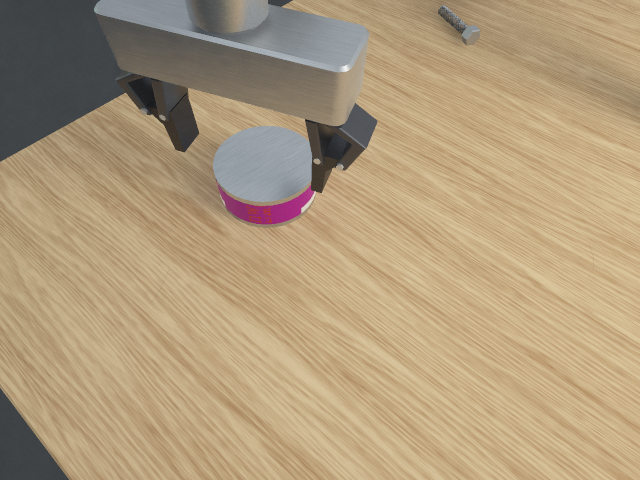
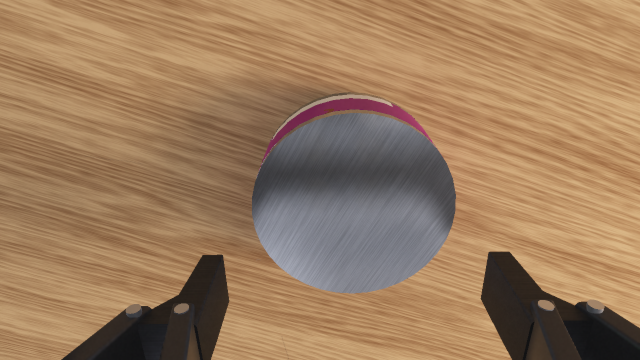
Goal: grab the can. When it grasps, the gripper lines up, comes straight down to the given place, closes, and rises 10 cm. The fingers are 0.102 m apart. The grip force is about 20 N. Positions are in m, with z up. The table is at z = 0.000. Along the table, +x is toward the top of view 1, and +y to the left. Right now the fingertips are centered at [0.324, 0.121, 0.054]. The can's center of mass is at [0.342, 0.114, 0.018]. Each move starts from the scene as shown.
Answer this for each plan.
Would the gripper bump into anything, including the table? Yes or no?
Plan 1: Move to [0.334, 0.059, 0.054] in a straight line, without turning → No
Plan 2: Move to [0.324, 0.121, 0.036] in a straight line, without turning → No
